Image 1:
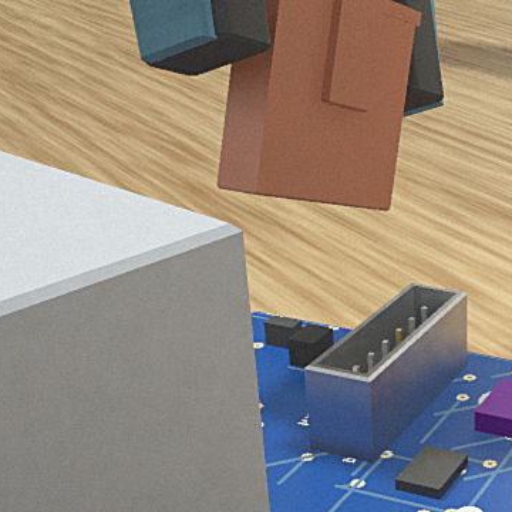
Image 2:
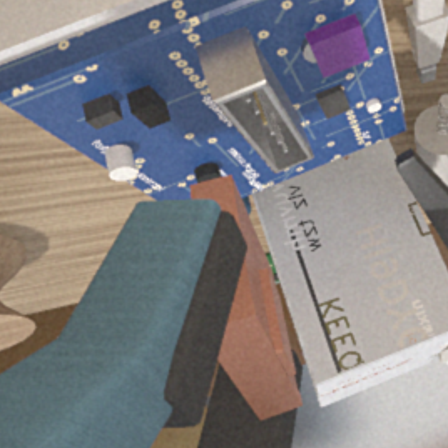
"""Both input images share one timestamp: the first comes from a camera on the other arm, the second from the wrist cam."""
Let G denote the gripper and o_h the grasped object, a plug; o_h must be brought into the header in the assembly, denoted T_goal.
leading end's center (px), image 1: (309, 200)
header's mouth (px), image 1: (391, 325)
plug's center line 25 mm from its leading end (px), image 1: (332, 17)
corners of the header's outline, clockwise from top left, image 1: (316, 363), (413, 285), (456, 293), (365, 373)
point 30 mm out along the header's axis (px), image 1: (384, 116)
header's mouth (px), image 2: (271, 134)
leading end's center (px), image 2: (236, 233)
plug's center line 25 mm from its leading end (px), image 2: (254, 350)
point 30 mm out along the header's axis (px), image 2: (320, 272)
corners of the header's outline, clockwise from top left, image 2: (222, 103), (262, 87), (308, 158), (278, 170)
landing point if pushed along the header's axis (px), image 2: (213, 158)
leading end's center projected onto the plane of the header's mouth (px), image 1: (316, 311)
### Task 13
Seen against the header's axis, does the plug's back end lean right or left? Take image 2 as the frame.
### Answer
left
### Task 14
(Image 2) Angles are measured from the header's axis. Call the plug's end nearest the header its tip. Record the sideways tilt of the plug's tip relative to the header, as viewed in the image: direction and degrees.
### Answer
Right, 4.2°
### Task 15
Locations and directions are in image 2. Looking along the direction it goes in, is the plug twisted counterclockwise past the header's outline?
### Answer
No.
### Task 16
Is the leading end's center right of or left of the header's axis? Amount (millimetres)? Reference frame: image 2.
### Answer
left, 11.8 mm
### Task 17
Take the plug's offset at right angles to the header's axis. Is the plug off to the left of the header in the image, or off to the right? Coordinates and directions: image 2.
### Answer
It's off to the left.
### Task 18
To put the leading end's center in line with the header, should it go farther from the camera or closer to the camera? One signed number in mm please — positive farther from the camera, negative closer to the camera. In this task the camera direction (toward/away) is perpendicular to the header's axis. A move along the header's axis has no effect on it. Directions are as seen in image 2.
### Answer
-2.7
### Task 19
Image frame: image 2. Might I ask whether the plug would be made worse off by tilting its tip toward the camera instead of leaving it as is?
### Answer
No
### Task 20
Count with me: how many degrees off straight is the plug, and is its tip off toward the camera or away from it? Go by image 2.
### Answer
20.1 degrees, away from the camera.
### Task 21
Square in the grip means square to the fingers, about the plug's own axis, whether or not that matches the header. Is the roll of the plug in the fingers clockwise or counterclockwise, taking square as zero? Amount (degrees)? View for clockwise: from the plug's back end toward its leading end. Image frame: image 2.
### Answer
0.0°
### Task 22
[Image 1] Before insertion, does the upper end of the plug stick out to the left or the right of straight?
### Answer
right
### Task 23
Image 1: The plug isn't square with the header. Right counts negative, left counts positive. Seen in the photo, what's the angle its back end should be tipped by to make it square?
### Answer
10.4°
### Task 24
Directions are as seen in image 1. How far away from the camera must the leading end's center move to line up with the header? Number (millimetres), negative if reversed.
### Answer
-6.1
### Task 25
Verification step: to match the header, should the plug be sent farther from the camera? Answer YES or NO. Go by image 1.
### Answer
NO
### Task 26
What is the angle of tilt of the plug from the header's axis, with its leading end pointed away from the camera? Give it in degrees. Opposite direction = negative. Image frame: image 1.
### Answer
-17.8
